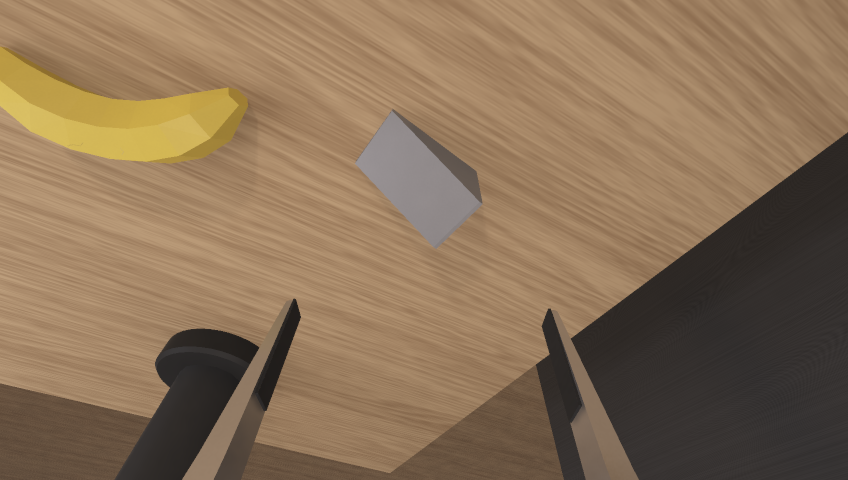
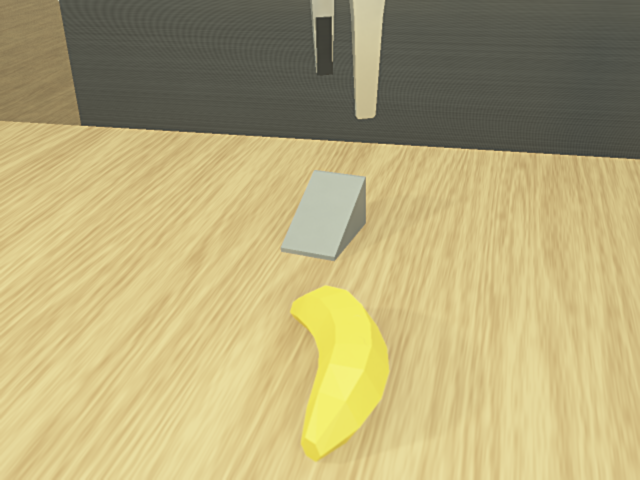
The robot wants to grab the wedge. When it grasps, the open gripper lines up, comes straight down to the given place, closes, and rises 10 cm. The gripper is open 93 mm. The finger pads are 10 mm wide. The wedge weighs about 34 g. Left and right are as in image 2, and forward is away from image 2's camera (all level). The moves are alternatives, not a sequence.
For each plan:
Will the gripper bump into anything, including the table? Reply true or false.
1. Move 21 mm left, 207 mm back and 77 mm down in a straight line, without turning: false
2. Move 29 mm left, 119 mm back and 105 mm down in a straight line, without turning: true
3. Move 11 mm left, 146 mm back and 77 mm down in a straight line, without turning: true
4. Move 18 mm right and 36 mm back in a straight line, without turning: false
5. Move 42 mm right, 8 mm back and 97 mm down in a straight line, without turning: true
